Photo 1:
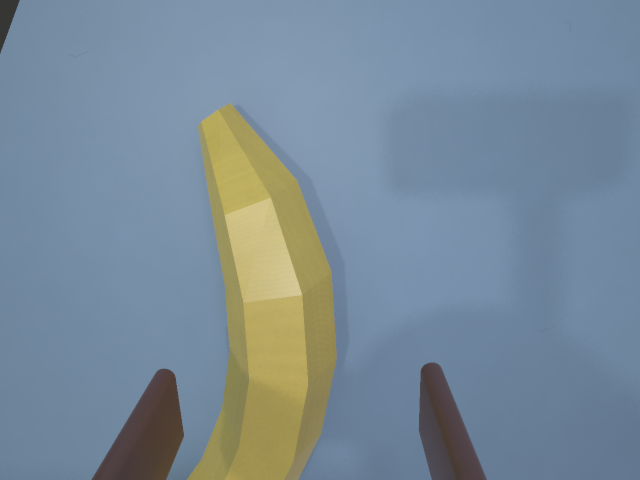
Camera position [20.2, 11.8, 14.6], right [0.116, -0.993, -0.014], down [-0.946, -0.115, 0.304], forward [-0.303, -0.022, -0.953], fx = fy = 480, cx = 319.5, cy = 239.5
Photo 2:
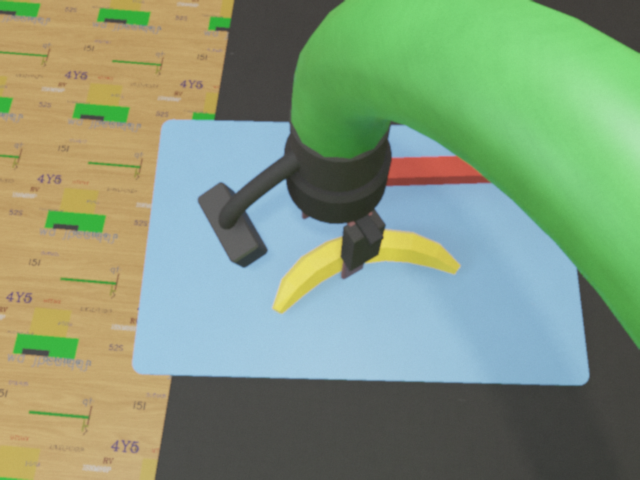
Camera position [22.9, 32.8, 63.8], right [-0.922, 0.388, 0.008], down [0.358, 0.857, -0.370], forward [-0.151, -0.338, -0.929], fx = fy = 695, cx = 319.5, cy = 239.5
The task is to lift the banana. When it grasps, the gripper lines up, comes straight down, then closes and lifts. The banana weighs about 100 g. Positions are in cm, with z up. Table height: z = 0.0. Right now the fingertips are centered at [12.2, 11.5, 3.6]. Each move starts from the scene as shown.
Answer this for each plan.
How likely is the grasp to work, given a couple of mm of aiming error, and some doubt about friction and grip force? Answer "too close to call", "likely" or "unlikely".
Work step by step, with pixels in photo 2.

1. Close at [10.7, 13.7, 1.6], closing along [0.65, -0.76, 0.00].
Open fingertips: [324, 249] and [384, 278]
Their height above the table: 1.6 cm
Way in: a finger hits the banana at [319, 249].
Answer: unlikely

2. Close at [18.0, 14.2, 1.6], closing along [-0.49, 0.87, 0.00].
Open fingertips: [259, 277] and [312, 317]
Their height above the table: 1.6 cm
Way in: clear.
The fingers overlap it by 0.7 cm from their tips.
They meet a corner or a slope.
That's too steep for friction to hold.
Answer: unlikely
